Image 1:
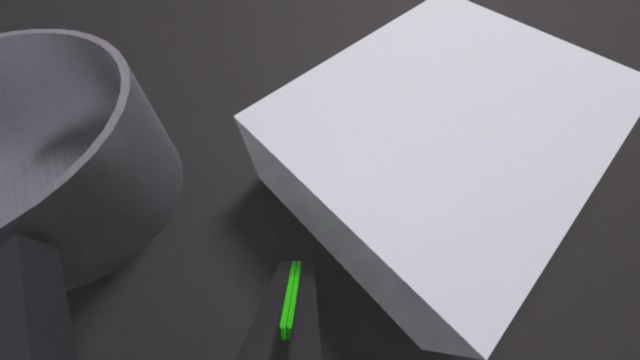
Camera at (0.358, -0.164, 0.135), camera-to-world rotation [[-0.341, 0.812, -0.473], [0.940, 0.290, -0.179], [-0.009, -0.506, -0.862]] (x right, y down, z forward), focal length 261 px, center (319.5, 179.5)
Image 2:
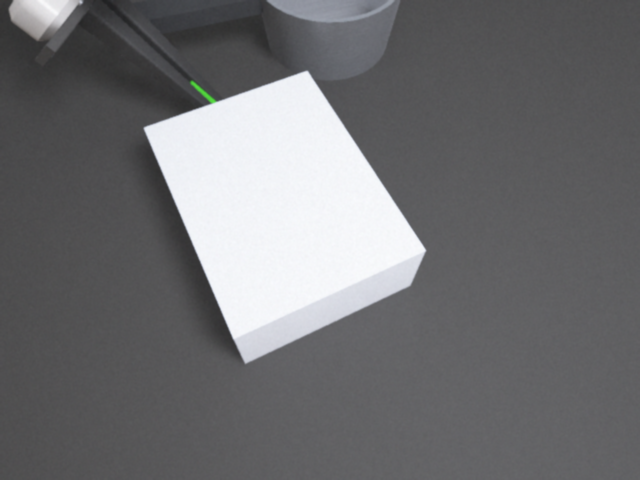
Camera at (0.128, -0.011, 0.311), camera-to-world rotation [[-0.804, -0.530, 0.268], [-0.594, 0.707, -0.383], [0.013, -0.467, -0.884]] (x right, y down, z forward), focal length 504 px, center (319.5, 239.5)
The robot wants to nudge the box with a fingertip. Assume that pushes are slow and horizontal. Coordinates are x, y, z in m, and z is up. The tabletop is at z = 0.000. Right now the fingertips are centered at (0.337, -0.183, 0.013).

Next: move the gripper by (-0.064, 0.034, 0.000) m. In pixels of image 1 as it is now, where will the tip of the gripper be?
(399, 174)

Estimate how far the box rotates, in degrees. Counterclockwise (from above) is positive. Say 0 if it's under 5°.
0
